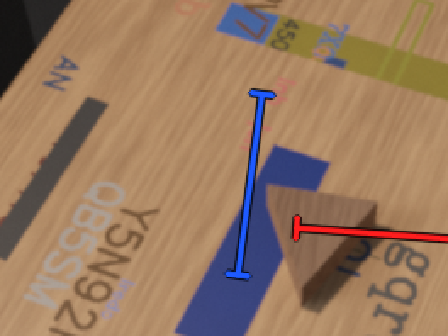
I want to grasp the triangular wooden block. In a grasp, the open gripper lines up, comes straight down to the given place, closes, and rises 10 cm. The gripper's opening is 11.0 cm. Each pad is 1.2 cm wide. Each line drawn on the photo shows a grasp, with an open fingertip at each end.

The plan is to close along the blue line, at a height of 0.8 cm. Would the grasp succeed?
No.
